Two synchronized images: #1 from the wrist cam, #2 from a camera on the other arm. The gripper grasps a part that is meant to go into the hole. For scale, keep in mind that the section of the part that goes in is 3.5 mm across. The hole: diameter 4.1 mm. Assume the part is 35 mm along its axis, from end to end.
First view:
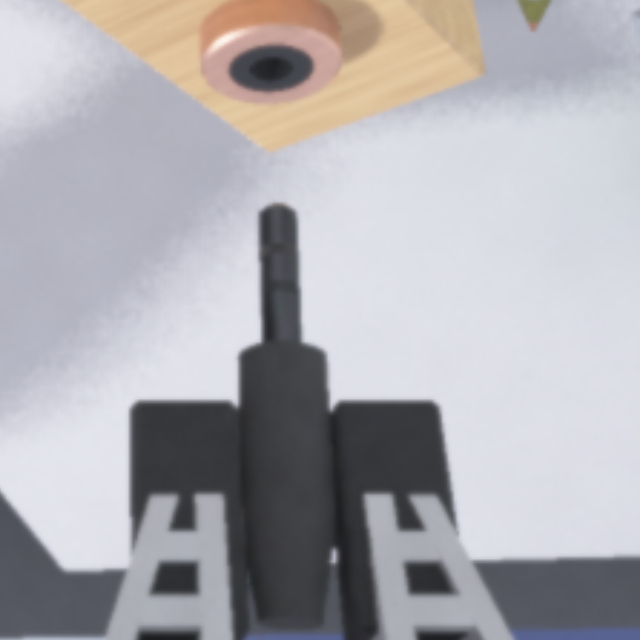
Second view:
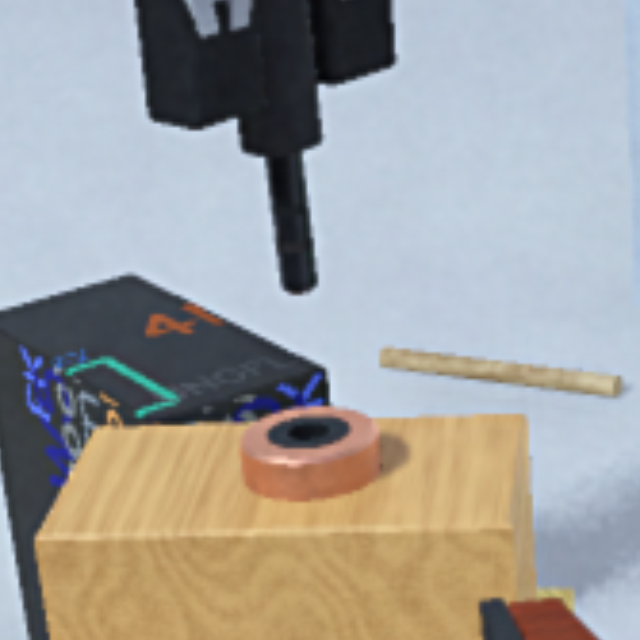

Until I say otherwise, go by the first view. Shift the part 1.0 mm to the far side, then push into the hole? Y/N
No. That move goes the wrong way. Shift the part 1.0 mm to the near side. Then push it straight in.
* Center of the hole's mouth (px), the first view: (271, 68)
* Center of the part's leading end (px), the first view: (277, 209)
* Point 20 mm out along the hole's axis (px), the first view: (284, 259)
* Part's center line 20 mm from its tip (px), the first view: (284, 427)
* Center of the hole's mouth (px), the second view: (308, 432)
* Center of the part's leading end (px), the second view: (300, 289)
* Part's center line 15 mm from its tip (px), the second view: (280, 132)
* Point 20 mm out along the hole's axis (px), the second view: (288, 231)
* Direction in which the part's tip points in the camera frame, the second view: [0.12, 0.87, 0.47]
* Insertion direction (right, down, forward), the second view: [0.10, 0.89, 0.45]
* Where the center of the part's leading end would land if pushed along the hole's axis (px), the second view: (314, 435)
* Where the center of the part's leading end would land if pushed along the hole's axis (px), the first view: (268, 74)
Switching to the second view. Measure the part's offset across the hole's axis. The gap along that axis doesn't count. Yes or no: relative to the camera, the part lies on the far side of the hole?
No
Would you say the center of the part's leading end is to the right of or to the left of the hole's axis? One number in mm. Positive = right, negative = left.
0.5
